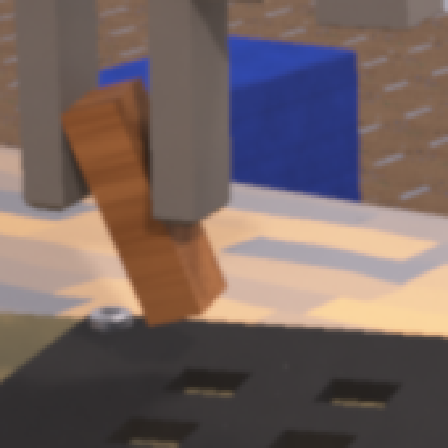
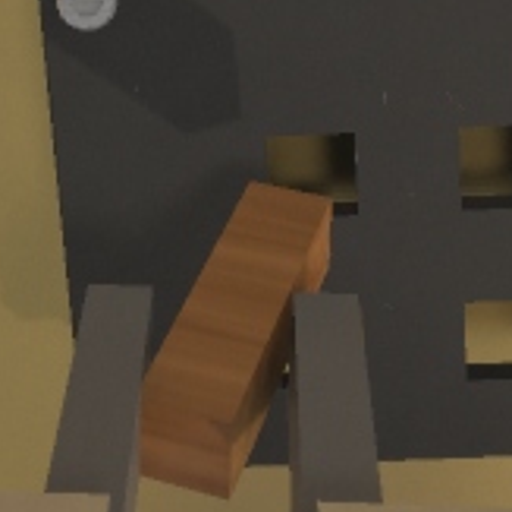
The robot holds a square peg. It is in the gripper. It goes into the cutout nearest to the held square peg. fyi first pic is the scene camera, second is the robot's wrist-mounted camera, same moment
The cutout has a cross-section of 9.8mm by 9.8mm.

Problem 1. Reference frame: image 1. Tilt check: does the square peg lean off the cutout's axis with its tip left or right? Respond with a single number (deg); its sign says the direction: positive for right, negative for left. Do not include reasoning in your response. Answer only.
19
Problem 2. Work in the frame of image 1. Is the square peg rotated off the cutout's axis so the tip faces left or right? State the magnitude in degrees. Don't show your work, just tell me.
Right, 19°
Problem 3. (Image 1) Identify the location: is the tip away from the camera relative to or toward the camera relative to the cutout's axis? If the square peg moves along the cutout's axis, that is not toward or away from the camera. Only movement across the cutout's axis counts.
Away
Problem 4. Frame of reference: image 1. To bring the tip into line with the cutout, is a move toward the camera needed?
Yes
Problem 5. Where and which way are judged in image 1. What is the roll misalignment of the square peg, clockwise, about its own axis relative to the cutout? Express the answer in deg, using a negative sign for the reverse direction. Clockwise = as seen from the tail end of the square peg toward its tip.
6
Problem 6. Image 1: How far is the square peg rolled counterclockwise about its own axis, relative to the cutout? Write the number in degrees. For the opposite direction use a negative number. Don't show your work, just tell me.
-6
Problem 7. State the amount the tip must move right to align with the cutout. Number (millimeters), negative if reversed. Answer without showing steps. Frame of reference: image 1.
2
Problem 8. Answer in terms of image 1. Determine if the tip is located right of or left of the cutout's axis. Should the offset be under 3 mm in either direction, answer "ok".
ok
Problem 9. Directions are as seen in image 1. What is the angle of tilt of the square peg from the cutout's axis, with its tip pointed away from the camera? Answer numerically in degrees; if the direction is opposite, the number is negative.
2
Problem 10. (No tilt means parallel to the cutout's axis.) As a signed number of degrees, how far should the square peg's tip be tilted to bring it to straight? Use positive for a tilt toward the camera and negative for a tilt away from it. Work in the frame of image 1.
+2°
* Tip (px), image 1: (188, 306)
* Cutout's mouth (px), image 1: (208, 381)
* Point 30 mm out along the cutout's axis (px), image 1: (198, 164)
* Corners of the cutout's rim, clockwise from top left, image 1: (161, 390), (186, 368), (254, 372), (230, 395)
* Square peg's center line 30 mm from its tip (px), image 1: (102, 102)
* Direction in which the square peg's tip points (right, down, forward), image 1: [0.35, 0.85, 0.39]
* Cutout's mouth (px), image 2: (311, 176)
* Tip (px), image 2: (289, 223)
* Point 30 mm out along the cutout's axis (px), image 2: (314, 333)
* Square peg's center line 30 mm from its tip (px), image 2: (185, 442)
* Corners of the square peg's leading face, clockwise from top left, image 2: (250, 180), (331, 198), (328, 266), (249, 248)
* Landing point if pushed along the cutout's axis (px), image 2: (290, 176)
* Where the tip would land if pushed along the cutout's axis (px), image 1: (191, 380)
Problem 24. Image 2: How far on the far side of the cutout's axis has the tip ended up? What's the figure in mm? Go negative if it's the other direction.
0
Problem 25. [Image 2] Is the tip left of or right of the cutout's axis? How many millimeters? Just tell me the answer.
Left, 2 mm
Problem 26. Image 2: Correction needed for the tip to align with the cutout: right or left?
Right
